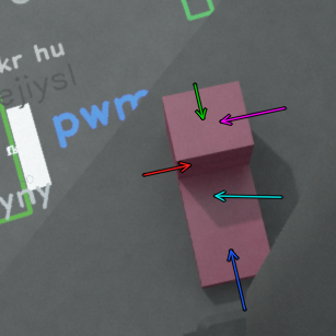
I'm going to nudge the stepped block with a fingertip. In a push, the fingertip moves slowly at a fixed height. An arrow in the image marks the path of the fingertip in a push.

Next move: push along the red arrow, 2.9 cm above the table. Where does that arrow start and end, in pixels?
From (143, 175) to (189, 165)

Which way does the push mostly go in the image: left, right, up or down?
right

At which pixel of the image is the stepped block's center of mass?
(212, 162)

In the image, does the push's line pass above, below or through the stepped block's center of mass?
Through it

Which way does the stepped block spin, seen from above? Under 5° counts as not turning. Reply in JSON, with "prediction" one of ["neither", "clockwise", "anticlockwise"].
{"prediction": "neither"}
